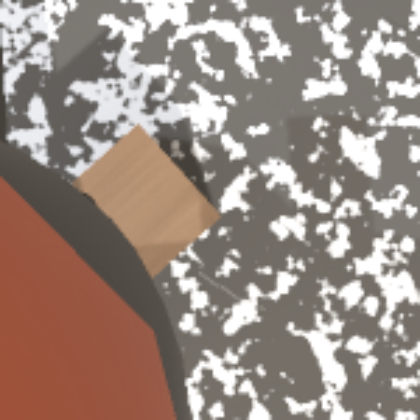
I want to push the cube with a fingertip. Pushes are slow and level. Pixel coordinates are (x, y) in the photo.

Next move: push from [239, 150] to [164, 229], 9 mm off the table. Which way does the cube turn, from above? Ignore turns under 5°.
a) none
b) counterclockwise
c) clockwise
c
